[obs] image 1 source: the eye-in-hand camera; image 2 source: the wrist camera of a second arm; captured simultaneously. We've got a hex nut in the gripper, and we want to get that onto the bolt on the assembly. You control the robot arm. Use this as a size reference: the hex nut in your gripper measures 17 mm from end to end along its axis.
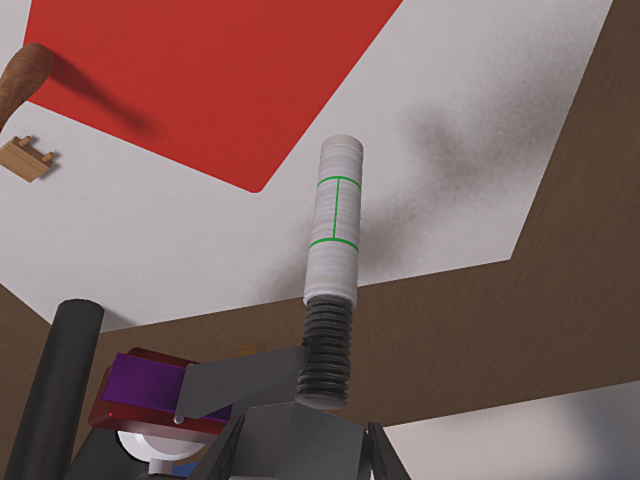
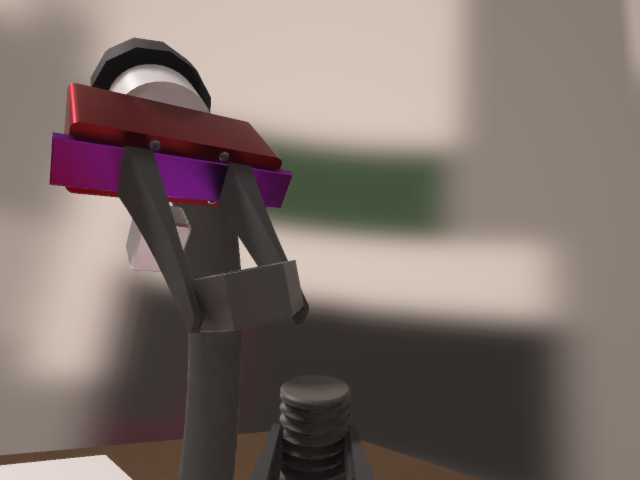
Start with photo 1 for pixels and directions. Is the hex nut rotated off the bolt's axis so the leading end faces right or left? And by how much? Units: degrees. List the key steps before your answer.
Leading end at (312, 428)
10 mm back along its center line: (303, 468)
If it were straight, that would be at (308, 470)
The difference has a component of 5.4 px left
At about 3.82 px/mm, that's 5.4 / 3.82 = 1.4 mm
Its tail end leans asin(1.4 / 10) = 8° that way, so its leading end points right
=> right, 8°
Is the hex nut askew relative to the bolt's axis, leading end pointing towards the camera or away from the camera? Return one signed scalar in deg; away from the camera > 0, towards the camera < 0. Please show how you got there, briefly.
If it were straight, the hex nut would be seen about 83° from end-on
It's seen about 74° from end-on
Its tail end leans 83 - 74 = 9° towards the camera, so its leading end points away from the camera
=> 9
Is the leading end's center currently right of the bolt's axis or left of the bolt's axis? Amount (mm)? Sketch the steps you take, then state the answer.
Leading end at (312, 428), bolt at (321, 404)
Gap along the axis ≈ 12.7 mm
Pushed straight on, it lands at (316, 381)
Its miss has a component of 6.4 px left
Scale that way ≈ 3.04 px/mm
Offset = 6.4 / 3.04 = 2.1 mm
=> left, 2.1 mm
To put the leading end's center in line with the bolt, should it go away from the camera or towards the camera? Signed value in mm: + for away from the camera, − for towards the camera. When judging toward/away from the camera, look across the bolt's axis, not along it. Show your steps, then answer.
Photo 1: leading end at (312, 428), bolt at (321, 404)
Photo 2: leading end at (253, 318), bolt at (315, 386)
Let g be the gap along the axis, d the offset away from photo 1's camera, and s the offset to the right in photo 1
s ≈ -2.1 mm
In photo 1 it looks 6.4 mm out along the axis: 0.98 g + 0.18 d = 6.4
In photo 2 it looks -21.4 mm across the axis (right is positive): 0.58 d + 0.82 s = -21.4
Solving: g = 12.8 mm, d = -33.9 mm
=> 33.9
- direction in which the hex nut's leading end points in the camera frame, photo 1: [0.22, -0.72, 0.65]
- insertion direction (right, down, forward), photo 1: [0.09, -0.84, 0.53]
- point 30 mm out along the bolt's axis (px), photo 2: (317, 278)
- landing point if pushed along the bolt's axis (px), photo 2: (253, 355)
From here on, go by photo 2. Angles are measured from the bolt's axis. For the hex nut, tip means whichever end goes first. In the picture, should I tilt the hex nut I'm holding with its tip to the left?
Yes
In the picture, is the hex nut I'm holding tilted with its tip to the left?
No
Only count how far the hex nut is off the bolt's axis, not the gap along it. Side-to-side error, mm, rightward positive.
-19.0 mm
